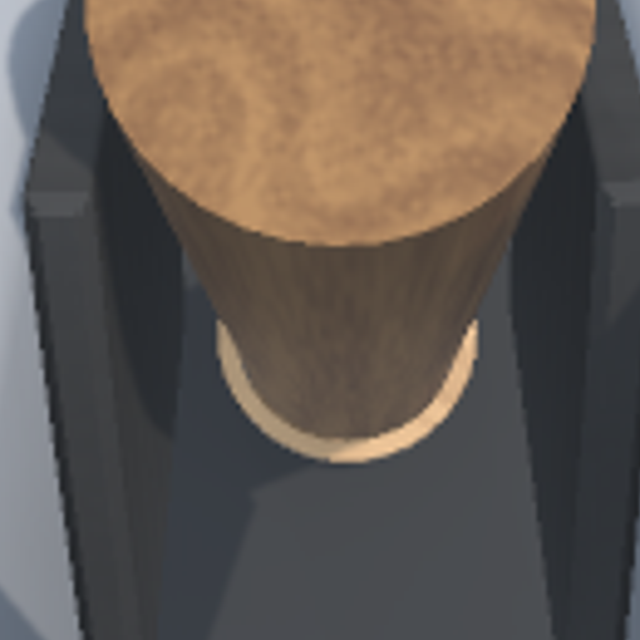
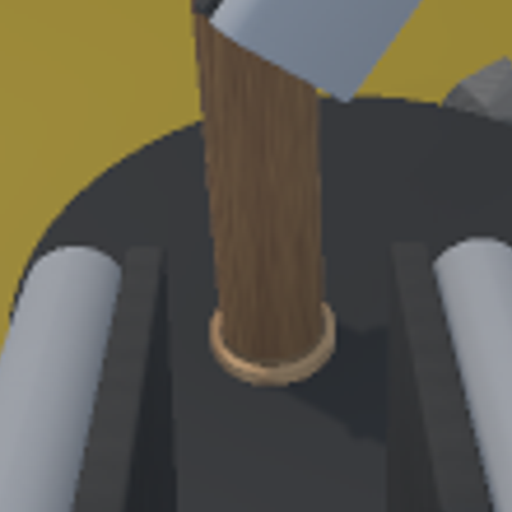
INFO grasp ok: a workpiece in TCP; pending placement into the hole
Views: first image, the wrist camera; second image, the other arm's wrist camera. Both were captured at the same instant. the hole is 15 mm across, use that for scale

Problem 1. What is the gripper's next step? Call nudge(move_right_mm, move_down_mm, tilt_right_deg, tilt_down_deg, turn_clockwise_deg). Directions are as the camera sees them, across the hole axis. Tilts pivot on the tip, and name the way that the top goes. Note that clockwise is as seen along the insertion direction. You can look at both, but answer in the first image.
nudge(-0.2, -0.1, 0, 0, 0)
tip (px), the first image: [349, 332]
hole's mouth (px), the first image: [347, 333]
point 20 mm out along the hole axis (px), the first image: [345, 291]
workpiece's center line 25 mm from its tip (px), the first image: [347, 279]
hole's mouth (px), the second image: [272, 327]
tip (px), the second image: [272, 320]
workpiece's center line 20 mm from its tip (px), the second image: [266, 215]
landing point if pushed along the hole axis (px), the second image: [272, 326]
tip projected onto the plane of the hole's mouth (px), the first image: [349, 334]
